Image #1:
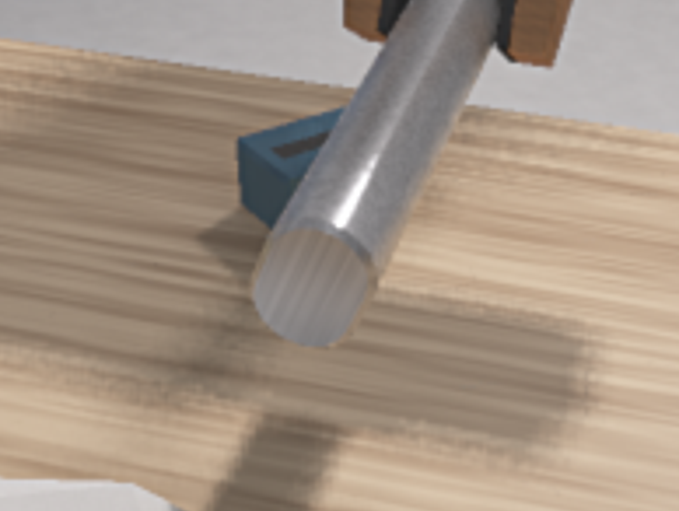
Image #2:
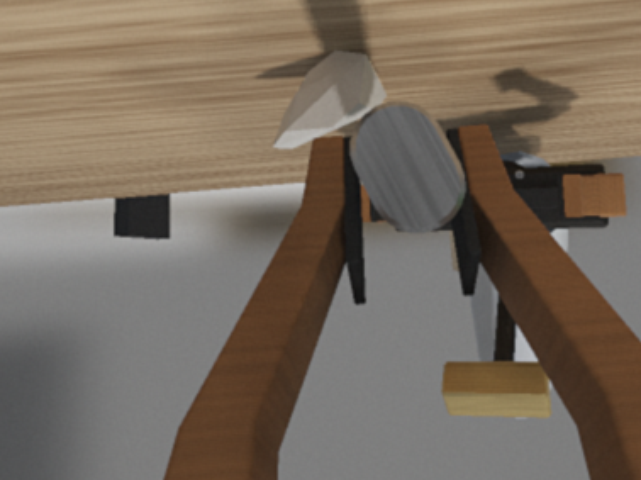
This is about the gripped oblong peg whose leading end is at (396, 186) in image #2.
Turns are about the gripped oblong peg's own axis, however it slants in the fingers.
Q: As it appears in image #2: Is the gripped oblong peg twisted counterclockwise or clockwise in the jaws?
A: Counterclockwise

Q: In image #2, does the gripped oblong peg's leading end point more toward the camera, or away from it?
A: Away

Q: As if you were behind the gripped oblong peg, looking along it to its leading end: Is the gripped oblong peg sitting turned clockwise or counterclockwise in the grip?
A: Counterclockwise

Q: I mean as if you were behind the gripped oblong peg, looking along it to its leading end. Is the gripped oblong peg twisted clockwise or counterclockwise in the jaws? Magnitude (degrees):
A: 23° counterclockwise
